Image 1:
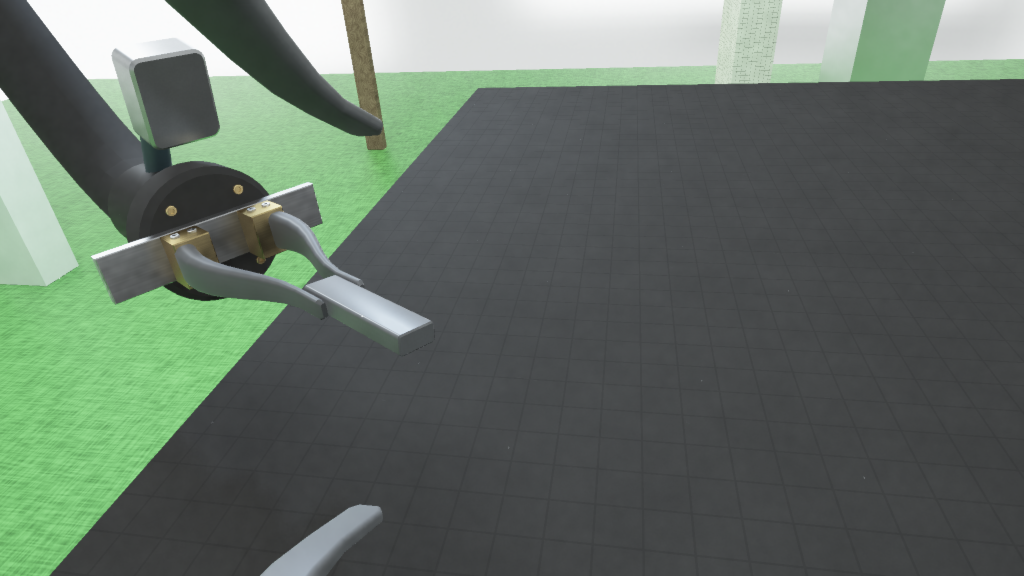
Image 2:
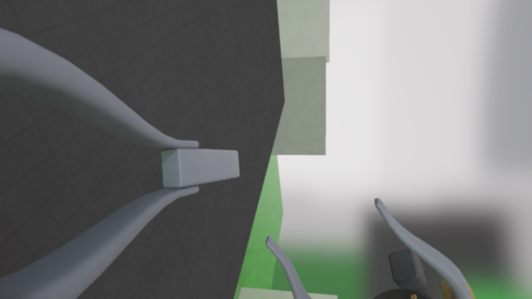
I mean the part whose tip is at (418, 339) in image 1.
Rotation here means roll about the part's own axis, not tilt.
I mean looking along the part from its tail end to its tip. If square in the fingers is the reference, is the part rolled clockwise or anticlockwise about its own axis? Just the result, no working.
anticlockwise

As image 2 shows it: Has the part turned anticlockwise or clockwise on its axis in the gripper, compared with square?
anticlockwise
